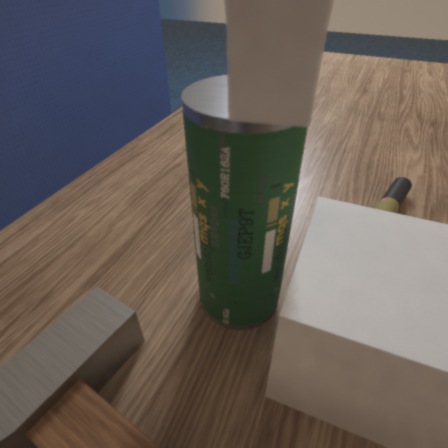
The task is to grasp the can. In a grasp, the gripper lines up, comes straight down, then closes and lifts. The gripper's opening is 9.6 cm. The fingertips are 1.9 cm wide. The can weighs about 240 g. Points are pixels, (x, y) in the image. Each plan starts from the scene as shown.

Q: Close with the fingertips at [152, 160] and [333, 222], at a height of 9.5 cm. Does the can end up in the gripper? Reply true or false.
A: true

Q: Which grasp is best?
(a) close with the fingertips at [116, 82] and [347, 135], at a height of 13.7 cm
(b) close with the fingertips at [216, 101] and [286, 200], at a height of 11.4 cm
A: (b)

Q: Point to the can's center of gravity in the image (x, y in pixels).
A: [241, 219]

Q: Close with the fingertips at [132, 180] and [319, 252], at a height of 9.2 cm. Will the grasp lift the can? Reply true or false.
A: false

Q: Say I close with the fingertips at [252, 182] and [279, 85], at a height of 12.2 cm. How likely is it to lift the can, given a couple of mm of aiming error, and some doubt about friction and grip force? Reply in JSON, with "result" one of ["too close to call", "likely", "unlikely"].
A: {"result": "likely"}

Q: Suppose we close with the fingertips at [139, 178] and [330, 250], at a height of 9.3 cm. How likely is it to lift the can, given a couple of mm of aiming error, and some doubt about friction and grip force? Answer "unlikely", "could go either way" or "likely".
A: unlikely

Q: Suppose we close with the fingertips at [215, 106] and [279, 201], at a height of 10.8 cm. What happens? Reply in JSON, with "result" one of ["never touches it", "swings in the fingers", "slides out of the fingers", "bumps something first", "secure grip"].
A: {"result": "secure grip"}

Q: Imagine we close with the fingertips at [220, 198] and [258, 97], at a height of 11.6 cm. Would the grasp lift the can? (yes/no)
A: yes

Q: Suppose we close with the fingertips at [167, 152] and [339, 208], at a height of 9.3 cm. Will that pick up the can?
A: Yes.
